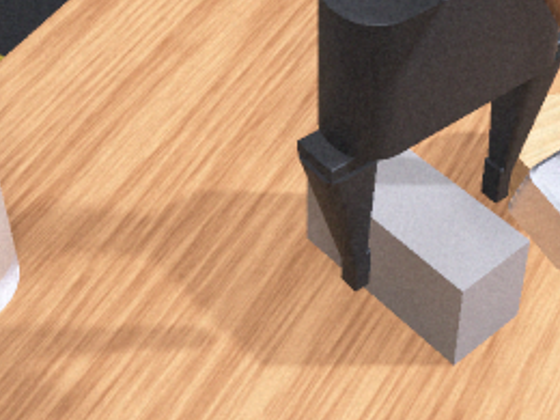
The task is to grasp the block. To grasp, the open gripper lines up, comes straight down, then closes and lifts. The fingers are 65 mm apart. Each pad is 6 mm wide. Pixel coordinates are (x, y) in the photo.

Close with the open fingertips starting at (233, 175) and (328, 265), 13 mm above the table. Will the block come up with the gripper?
No.
